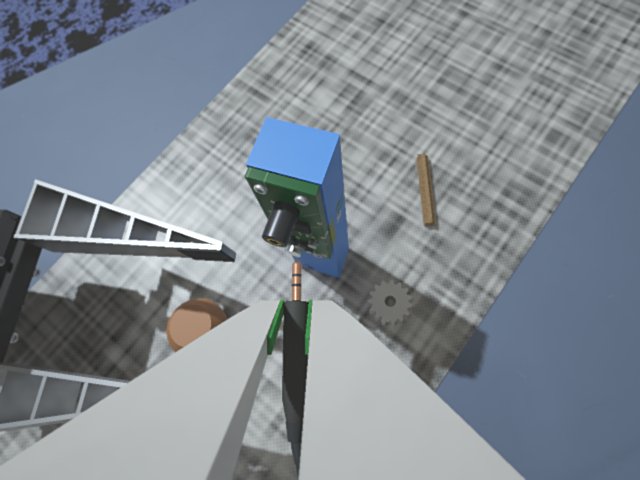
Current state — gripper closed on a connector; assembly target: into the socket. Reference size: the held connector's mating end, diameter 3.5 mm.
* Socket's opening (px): [274, 242]
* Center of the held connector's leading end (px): [296, 262]
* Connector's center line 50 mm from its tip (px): [295, 410]
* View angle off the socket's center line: 75°
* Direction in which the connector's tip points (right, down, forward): [0.00, -0.97, 0.23]

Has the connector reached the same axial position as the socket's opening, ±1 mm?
No
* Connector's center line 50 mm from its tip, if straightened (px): [245, 403]
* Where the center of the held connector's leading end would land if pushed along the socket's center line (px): [303, 245]

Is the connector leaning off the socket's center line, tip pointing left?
Yes

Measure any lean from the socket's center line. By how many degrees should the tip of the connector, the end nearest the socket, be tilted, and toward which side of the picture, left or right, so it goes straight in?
19° to the right

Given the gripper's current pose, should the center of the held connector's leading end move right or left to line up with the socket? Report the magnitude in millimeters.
Left, 11 mm

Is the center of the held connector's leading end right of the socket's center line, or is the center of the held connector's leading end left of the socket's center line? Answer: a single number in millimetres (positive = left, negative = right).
-11

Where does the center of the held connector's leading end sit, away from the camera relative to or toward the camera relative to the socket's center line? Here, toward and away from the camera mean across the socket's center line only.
Toward

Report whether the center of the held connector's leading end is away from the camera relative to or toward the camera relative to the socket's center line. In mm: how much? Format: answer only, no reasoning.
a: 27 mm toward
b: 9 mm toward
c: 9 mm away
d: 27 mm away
b
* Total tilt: 19°
